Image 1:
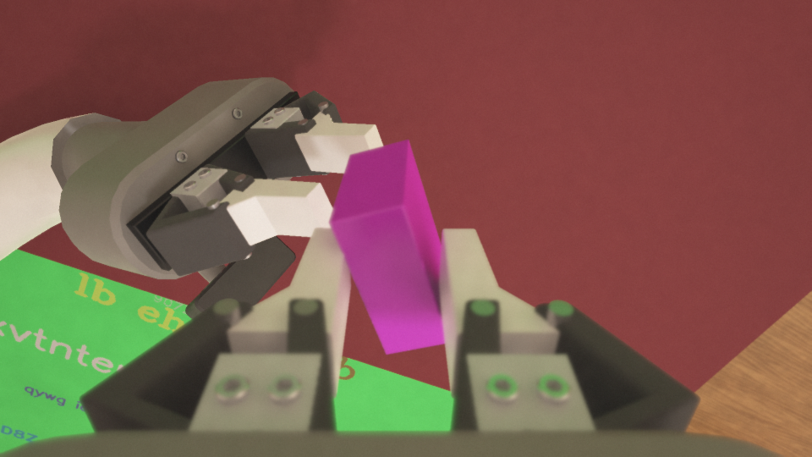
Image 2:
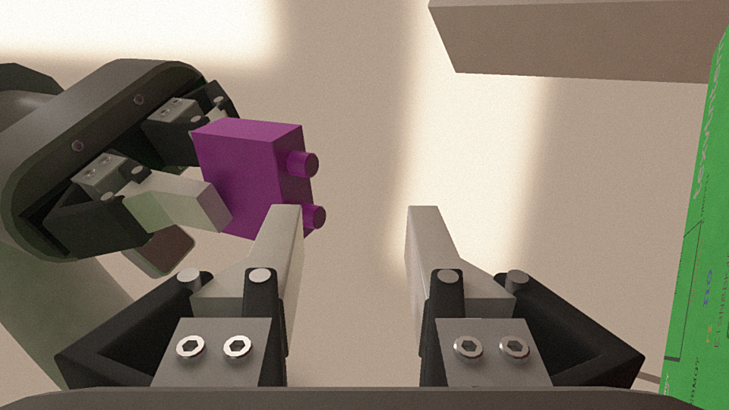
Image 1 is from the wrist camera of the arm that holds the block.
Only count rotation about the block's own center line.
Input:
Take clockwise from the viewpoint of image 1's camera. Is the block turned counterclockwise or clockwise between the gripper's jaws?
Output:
Counterclockwise
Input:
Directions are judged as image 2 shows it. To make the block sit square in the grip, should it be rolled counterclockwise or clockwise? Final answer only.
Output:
Counterclockwise
